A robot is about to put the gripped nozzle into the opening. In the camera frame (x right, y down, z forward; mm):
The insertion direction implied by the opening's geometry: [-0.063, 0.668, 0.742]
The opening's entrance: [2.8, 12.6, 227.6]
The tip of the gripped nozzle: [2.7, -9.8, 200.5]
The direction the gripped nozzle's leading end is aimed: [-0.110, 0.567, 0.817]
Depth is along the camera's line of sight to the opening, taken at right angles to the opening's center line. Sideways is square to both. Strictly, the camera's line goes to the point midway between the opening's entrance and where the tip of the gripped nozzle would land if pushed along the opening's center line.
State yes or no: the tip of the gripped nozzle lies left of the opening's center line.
yes
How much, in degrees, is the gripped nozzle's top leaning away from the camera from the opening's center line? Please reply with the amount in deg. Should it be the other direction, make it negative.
-7.0
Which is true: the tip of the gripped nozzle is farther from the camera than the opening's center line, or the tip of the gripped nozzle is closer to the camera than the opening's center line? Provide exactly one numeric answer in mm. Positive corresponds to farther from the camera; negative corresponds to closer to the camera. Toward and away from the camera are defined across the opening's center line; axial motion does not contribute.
-1.7
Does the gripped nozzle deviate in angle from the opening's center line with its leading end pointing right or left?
left
